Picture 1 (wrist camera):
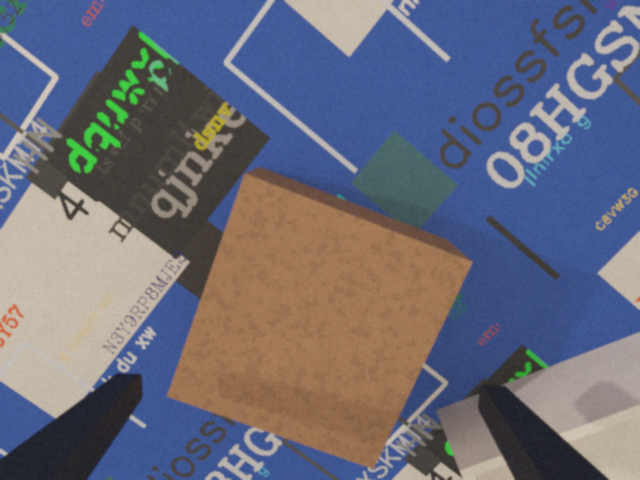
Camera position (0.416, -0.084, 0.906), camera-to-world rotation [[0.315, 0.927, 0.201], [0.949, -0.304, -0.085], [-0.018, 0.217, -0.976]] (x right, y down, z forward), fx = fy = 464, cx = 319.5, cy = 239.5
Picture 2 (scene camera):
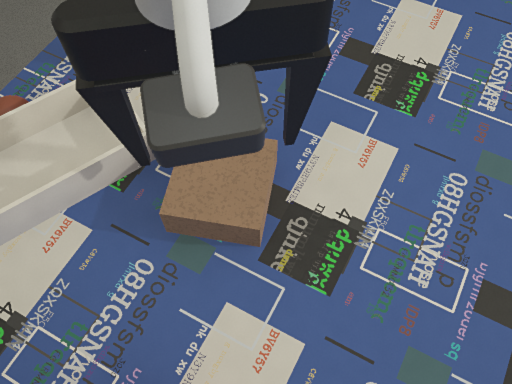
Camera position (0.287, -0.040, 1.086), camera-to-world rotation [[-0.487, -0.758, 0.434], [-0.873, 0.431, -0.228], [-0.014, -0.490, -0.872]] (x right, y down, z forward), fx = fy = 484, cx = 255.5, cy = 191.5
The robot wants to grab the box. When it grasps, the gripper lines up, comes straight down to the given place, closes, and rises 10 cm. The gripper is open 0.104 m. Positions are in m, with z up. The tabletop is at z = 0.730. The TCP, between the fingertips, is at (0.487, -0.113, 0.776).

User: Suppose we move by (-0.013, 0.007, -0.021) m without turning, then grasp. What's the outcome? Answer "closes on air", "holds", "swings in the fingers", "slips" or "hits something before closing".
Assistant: holds

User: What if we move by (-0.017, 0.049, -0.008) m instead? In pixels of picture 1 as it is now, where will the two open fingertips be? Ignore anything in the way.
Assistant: (273, 279) and (611, 289)
